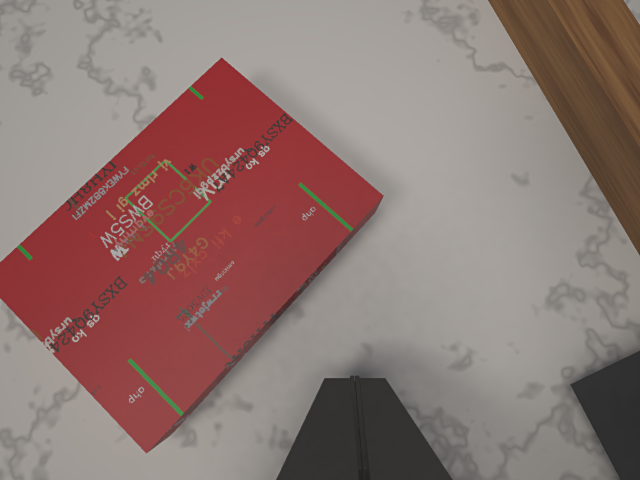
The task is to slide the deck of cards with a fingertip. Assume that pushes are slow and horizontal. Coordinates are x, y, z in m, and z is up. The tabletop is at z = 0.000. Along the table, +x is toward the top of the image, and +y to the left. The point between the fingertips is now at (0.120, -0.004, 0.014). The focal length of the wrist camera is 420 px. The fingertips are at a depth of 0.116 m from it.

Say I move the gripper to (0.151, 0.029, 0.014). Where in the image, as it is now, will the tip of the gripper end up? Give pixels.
(240, 279)

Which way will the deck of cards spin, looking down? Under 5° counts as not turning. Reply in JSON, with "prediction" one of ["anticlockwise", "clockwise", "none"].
{"prediction": "none"}
